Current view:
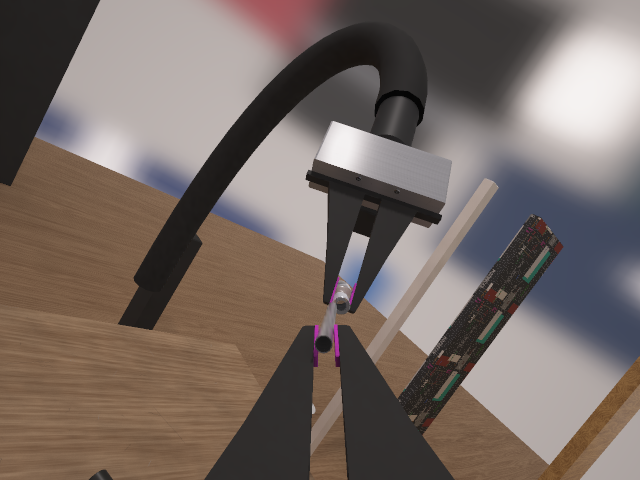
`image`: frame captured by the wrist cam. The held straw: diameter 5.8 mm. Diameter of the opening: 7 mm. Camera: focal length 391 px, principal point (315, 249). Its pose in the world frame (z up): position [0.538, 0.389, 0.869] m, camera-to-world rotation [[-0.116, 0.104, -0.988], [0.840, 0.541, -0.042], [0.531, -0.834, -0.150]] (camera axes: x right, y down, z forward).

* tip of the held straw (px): (332, 306)
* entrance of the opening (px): (341, 305)
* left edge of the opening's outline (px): (336, 305)
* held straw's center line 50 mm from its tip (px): (330, 316)
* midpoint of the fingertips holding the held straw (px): (326, 329)
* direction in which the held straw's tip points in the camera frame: [0.07, 0.05, 1.00]

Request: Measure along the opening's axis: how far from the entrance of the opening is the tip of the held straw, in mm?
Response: Hard to tell when looking along the axis: probably 0 to 18 mm. A side view would help.
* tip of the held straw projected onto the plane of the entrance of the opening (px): (332, 304)
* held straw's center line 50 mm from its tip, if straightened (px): (332, 320)

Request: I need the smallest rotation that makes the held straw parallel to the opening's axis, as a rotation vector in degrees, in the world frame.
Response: [0, 1, 2]

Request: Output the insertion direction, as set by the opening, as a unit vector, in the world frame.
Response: [-0.99, 0.00, -0.13]

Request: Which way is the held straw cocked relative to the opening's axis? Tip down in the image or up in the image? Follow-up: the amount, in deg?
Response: down, 2 deg

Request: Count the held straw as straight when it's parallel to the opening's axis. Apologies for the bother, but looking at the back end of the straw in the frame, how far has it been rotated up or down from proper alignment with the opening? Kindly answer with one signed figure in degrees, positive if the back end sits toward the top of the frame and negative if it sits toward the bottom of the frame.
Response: +2°

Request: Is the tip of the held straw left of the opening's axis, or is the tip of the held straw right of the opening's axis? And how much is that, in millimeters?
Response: left, 5.8 mm

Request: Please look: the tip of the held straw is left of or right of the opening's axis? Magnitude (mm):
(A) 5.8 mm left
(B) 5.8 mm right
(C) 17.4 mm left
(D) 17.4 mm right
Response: A

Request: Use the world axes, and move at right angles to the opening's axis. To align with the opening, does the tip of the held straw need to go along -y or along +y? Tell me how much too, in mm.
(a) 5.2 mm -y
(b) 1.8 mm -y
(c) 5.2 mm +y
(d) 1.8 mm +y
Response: c

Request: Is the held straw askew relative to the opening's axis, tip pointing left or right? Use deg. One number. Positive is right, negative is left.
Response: 1
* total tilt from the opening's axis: 3 deg
